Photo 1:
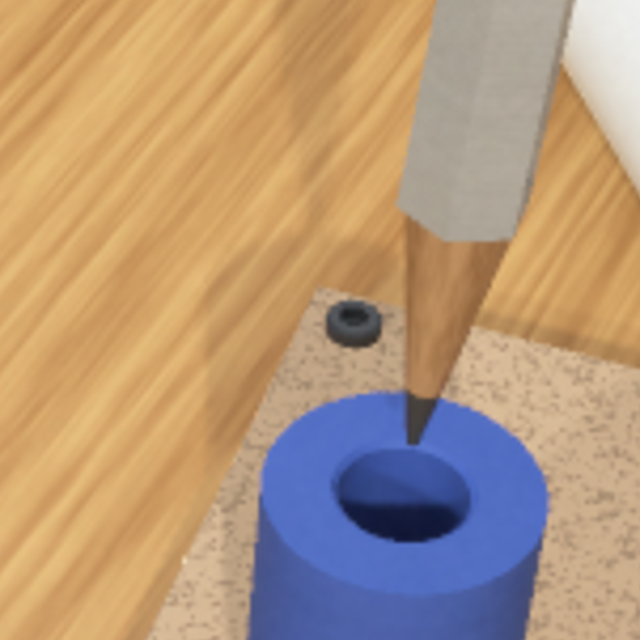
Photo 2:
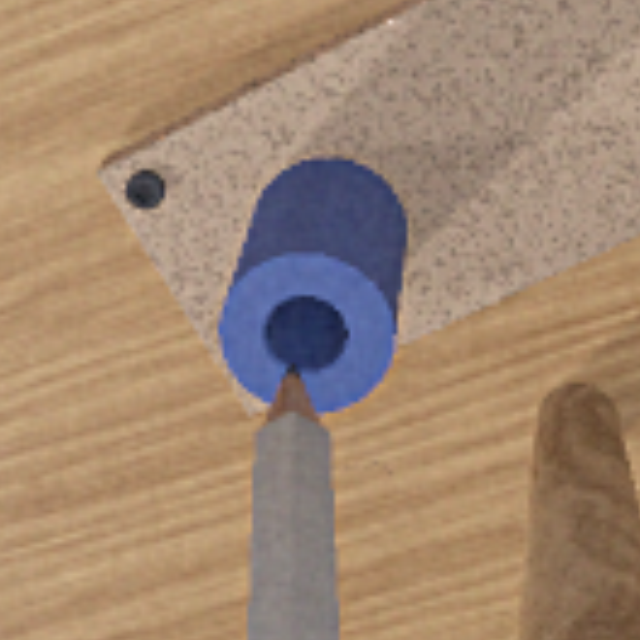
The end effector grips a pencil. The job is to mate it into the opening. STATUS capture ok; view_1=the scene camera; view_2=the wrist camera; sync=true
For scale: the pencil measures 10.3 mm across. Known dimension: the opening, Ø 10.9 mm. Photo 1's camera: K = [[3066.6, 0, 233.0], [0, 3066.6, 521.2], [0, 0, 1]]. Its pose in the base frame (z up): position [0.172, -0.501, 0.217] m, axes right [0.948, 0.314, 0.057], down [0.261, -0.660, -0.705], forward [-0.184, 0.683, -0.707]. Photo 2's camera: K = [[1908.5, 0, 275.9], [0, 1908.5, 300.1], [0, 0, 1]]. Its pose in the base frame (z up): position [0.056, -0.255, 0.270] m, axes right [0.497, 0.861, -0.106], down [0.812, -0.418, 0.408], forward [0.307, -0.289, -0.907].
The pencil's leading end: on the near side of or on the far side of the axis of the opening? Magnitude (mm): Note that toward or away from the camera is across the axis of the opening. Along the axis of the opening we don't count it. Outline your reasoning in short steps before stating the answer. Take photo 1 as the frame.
Photo 1: leading end at (412, 442), opening at (404, 490)
Photo 2: leading end at (292, 366), opening at (306, 335)
Let g be the gap along the axis, d the offset away from photo 1's camera, and s the offset to the right in photo 1
s ≈ 0.1 mm
In photo 1 it looks 3.8 mm out along the axis: 0.72 g + 0.7 d = 3.8
In photo 2 it looks 4.3 mm out along the axis: 0.43 g - 0.7 d + 0.56 s = 4.3
Solving: g = 7.0 mm, d = -1.8 mm
Answer: 1.8 mm to the near side
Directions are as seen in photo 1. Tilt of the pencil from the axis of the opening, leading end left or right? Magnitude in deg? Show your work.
Leading end at (412, 442)
30 mm back along its center line: (480, 123)
If it were straight, that would be at (453, 139)
The difference has a component of 24.4 px right
At about 13.89 px/mm, that's 24.4 / 13.89 = 1.8 mm
Its back end leans asin(1.8 / 30) = 3° that way, so its leading end points left
Answer: 3 degrees left
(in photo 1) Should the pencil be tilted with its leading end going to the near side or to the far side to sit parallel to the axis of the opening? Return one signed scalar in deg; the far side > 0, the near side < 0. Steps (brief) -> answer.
If it were straight, the pencil would be seen about 47° from end-on
It's seen about 52° from end-on
Its back end leans 52 - 47 = 5° to the far side, so its leading end points to the near side
Answer: 5
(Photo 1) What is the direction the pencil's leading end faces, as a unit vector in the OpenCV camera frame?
[-0.13, 0.75, 0.65]
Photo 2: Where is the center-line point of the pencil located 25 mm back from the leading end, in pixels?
(292, 459)
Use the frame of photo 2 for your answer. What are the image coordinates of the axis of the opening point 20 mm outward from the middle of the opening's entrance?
(291, 405)
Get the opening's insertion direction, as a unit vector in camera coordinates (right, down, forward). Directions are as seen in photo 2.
[0.11, -0.41, 0.91]
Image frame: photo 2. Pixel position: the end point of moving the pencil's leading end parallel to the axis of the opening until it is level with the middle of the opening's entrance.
(297, 343)
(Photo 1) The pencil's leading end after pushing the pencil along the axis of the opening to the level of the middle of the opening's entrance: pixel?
(403, 505)
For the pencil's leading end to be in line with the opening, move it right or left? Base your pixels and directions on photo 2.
Right
